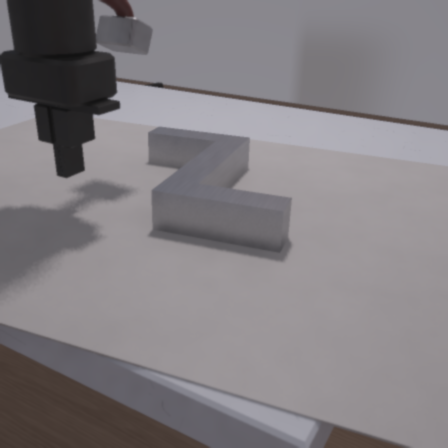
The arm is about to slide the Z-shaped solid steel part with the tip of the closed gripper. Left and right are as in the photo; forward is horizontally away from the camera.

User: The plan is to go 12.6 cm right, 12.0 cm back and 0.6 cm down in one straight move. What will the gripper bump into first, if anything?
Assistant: Nothing
